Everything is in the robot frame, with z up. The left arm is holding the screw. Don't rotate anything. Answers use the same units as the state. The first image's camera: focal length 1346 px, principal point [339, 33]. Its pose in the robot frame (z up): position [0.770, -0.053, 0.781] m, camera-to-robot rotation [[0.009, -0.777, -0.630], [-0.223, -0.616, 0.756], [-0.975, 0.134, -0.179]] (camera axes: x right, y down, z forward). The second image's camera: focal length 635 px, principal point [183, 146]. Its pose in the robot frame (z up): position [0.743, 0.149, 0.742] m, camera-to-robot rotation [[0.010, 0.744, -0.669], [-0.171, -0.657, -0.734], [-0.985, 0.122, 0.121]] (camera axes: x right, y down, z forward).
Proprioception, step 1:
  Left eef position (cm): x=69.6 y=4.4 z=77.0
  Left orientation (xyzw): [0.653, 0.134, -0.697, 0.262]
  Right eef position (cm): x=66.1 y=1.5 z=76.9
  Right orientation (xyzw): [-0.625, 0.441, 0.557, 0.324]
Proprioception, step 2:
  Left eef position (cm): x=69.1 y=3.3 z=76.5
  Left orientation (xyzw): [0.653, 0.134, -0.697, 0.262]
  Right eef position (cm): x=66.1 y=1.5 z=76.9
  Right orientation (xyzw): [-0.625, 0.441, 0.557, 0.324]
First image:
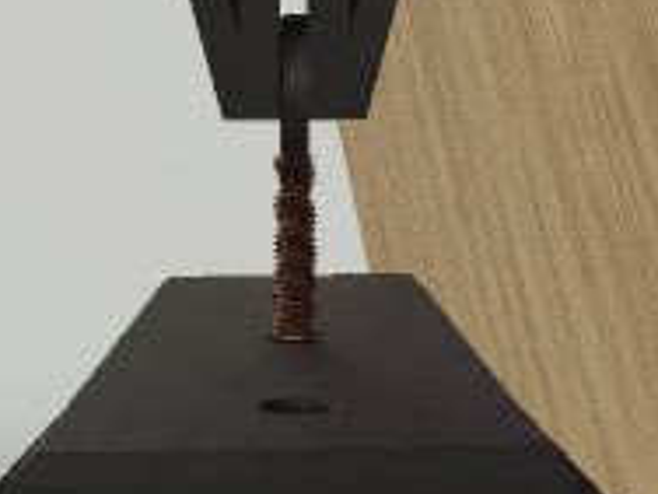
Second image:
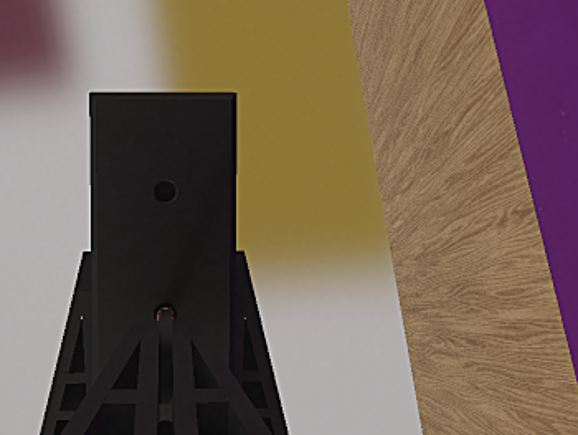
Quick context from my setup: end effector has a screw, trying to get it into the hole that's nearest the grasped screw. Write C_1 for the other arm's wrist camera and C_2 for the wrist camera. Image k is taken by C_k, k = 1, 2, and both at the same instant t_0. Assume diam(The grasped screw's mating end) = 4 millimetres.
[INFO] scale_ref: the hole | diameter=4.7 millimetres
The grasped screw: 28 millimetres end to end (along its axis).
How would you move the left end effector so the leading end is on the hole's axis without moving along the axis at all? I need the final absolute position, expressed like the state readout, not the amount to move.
x=69.1 y=3.3 z=76.5
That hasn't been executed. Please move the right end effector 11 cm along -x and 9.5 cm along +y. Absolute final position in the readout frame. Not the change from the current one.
x=55.1 y=11.0 z=76.9
